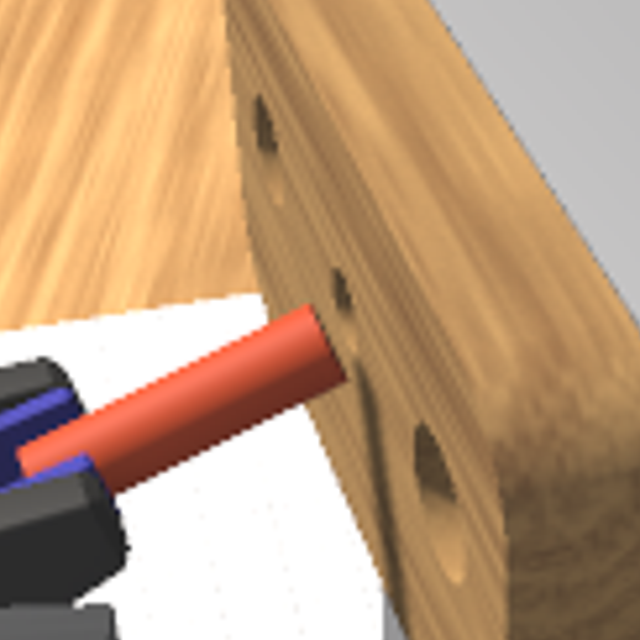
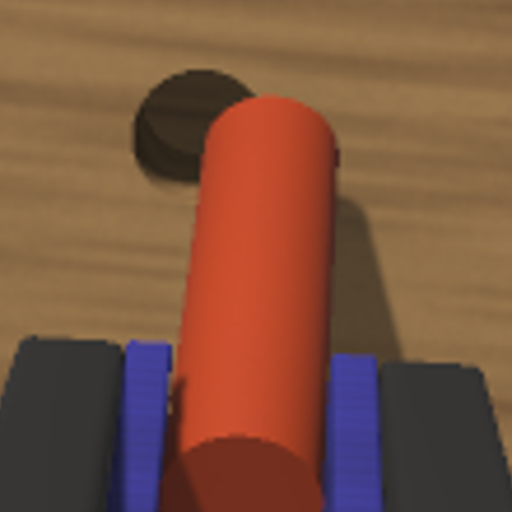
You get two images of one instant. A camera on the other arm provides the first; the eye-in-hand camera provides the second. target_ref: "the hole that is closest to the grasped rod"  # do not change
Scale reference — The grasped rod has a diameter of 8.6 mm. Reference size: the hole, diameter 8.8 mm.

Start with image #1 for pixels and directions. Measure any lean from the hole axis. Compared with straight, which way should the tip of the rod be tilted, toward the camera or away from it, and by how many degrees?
Away from the camera, 14°
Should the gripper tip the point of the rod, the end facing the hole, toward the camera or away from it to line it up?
Away from it
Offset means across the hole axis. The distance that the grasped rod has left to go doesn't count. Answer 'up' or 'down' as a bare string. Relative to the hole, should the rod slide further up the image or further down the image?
up
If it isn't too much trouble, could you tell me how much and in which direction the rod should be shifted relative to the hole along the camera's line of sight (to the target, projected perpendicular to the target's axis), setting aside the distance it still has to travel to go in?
4 mm away from the camera
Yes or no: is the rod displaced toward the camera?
Yes
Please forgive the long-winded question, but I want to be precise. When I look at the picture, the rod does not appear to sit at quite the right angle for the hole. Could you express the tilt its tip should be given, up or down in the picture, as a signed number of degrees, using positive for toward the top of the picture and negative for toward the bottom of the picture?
-14°
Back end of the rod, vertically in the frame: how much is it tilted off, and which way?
14°, down
